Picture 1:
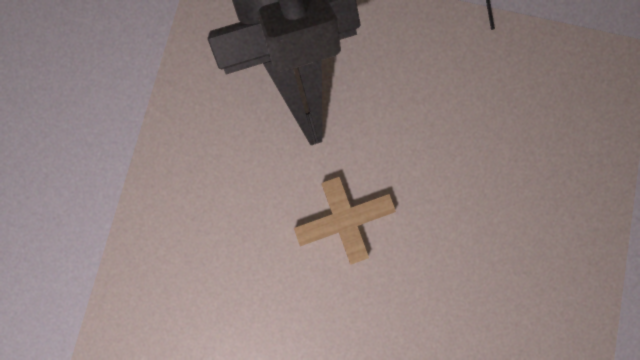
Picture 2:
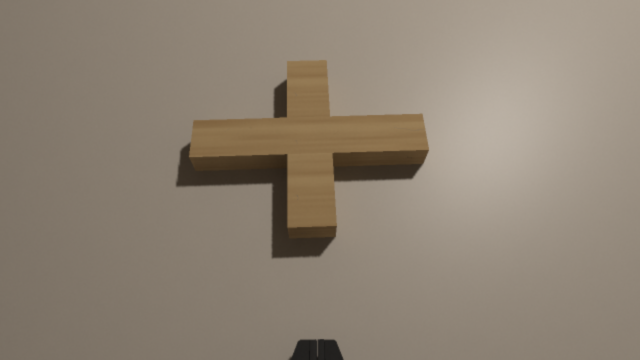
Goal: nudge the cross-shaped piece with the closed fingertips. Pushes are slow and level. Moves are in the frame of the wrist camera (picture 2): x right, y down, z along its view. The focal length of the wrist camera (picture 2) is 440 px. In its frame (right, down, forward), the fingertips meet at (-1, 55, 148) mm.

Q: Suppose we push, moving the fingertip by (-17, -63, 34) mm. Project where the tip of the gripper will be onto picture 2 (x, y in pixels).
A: (276, 161)

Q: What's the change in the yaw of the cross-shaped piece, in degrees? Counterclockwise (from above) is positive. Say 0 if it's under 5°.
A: -16

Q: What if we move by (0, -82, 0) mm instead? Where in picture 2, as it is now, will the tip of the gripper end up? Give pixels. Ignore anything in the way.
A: (317, 99)

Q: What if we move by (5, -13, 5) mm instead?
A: (330, 301)
